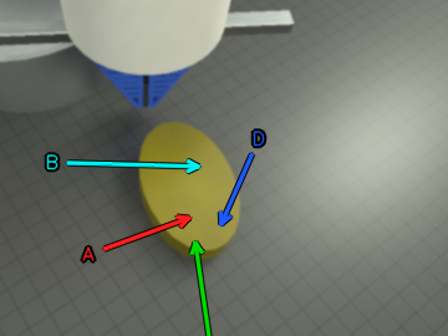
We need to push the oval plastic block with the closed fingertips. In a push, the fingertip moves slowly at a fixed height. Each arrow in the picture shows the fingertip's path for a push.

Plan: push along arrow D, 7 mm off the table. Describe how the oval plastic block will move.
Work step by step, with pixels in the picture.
The push goes from (251, 154) to (221, 223).
In the picture, it goes mostly down.
The center of mass is at (187, 187).
The push's line passes right of the center of mass.
Pushing down, right of the center of mass, turns it clockwise.
Answer: It slides, and turns clockwise by about 35° (seen from above).
